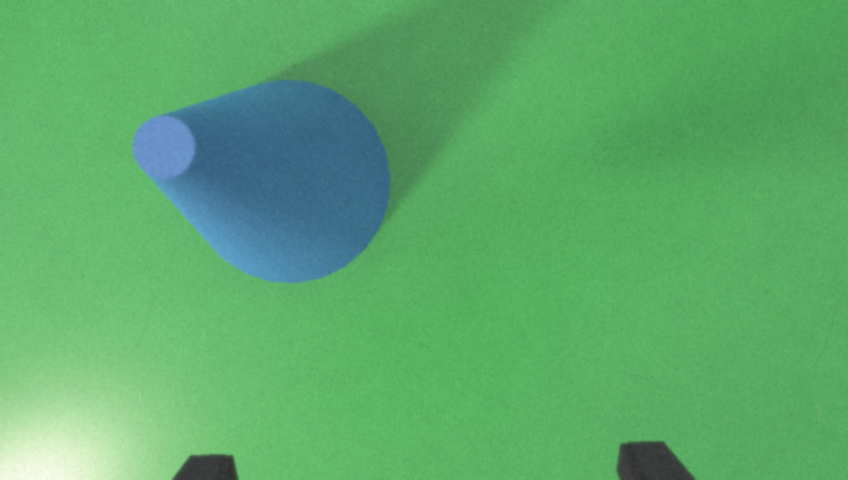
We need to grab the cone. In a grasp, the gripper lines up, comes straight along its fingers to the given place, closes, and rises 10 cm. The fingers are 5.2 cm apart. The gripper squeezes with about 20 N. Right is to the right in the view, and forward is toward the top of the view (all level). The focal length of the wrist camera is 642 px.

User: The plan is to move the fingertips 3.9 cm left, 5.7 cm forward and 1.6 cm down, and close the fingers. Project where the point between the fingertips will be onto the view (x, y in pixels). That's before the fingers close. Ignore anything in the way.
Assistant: [181, 69]

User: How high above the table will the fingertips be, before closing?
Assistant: 6.4 cm

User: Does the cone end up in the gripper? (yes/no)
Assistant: no
